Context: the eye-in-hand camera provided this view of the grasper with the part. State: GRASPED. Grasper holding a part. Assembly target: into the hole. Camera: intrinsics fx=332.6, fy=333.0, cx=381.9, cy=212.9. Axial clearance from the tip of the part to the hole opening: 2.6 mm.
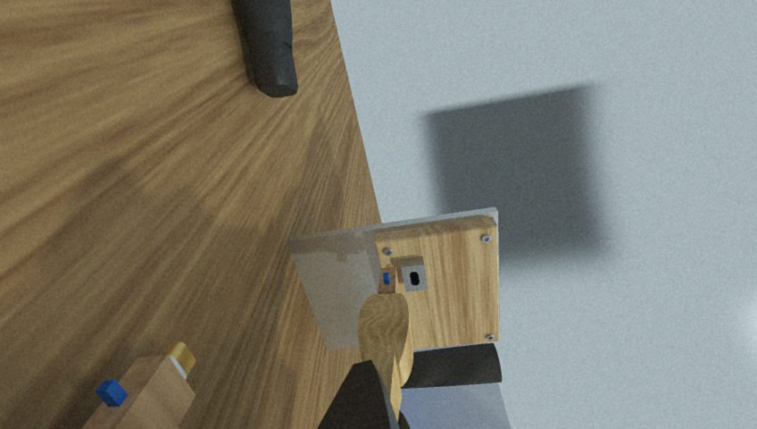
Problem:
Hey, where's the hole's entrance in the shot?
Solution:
(414, 278)
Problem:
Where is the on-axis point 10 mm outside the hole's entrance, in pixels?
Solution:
(415, 293)
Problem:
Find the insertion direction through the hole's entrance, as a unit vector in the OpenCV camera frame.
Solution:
[0.03, -0.48, 0.88]
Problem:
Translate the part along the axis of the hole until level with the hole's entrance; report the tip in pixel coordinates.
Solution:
(390, 266)
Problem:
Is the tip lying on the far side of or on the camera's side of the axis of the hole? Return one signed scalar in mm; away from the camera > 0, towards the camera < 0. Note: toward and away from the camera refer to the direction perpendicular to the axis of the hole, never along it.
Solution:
-7.5
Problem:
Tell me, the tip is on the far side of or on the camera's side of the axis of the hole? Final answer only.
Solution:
Camera's side
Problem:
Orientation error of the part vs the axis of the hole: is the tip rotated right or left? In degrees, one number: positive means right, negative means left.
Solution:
2
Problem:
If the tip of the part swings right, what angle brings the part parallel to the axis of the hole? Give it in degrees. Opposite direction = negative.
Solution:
-2
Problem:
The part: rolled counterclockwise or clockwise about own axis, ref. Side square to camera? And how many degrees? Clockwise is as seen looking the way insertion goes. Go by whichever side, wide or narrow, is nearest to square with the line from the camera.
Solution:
Counterclockwise, 9°
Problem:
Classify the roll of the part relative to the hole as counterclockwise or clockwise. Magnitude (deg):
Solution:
Clockwise, 3°
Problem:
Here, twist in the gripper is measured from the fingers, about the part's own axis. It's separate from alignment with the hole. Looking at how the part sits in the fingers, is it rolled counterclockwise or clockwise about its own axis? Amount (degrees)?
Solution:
Clockwise, 14°
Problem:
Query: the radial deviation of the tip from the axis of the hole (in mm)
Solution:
13.5 mm
